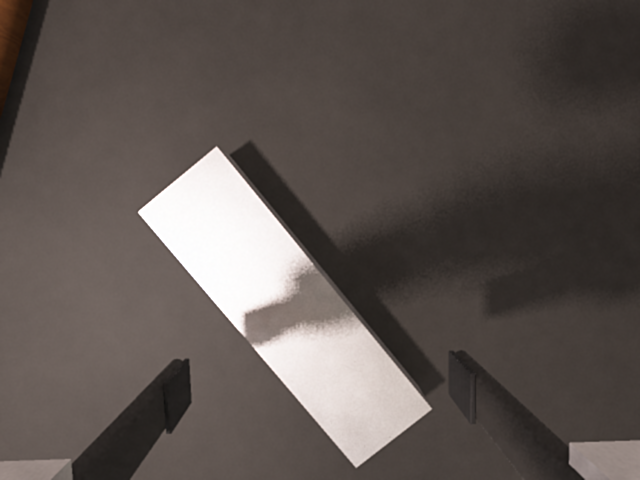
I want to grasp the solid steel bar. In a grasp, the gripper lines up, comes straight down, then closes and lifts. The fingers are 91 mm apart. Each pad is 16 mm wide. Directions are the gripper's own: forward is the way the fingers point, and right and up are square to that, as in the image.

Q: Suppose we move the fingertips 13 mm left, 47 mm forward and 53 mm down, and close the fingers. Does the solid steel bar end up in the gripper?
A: No.
